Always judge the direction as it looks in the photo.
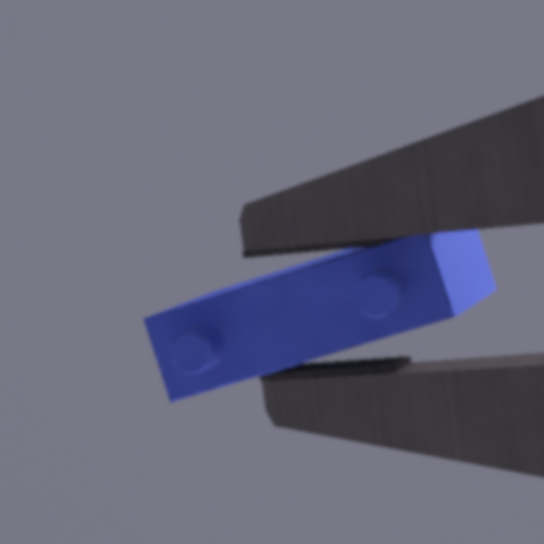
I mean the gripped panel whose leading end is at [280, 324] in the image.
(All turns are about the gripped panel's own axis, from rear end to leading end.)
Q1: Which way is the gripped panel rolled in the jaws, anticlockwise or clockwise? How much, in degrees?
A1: anticlockwise, 11 degrees
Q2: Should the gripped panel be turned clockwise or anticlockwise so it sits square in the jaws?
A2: clockwise
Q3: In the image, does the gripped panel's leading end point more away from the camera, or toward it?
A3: toward
